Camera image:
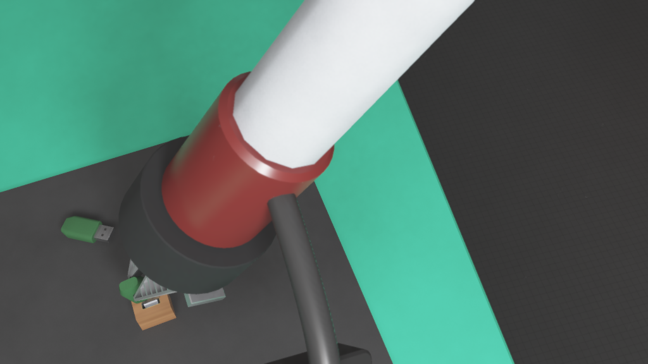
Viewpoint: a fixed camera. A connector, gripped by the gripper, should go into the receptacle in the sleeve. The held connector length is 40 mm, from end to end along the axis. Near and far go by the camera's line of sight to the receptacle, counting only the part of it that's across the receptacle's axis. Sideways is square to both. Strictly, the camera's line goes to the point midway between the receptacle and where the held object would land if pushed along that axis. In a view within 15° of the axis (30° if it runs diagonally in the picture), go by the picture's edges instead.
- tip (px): (151, 298)
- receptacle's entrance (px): (150, 303)
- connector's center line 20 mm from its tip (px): (140, 291)
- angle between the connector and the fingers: 41°
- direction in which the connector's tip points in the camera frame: [0.17, 0.38, 0.91]
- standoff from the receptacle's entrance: 3.2 mm
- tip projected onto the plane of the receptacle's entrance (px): (152, 299)
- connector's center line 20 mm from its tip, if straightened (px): (144, 285)
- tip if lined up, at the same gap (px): (149, 301)

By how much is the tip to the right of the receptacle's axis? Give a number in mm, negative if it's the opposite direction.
2.3

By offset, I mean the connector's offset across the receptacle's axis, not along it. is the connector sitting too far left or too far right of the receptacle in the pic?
too far right

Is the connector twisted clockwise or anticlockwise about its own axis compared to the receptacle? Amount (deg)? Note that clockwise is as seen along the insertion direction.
clockwise, 1°

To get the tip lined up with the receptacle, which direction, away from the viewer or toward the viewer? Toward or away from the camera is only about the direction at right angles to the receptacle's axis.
toward

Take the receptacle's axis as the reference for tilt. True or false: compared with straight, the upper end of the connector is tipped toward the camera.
True

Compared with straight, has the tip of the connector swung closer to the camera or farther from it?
farther
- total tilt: 14°
